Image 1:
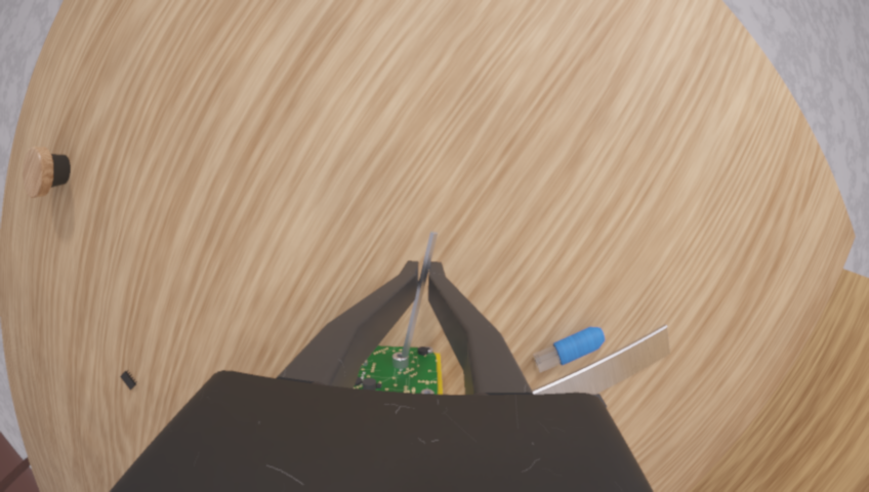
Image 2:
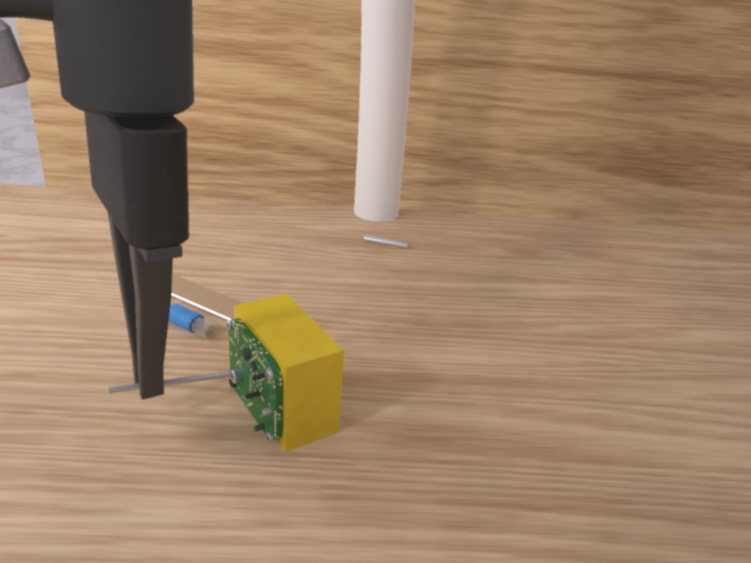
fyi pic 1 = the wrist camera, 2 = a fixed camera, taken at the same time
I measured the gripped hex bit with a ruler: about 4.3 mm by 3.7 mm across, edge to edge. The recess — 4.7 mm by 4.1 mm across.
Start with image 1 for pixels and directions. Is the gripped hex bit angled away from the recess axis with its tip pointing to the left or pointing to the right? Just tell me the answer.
Left
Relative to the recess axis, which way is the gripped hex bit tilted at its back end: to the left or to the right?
Right
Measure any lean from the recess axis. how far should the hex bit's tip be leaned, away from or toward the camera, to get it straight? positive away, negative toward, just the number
-3°
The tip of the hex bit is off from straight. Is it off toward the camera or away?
away
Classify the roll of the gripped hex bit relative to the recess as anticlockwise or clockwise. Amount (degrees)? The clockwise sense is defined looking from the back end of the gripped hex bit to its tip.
Can't tell exactly from this view: somewhere between 21° clockwise and 21° anticlockwise. I'd look again from closer, or from another side.
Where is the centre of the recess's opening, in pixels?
(400, 355)
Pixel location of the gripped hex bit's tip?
(404, 355)
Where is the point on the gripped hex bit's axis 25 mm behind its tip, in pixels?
(413, 316)
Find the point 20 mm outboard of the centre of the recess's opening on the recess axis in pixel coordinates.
(400, 323)
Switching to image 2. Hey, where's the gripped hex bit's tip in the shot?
(230, 373)
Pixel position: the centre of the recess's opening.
(232, 376)
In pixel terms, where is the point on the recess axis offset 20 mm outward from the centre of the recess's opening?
(201, 385)
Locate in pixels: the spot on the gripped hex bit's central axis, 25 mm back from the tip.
(189, 379)
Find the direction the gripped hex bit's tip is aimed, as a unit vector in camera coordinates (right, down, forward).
[0.92, -0.08, 0.38]
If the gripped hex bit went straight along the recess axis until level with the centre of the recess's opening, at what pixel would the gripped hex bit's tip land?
(230, 373)
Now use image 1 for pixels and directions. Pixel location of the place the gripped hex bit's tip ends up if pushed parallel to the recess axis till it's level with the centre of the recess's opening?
(404, 356)
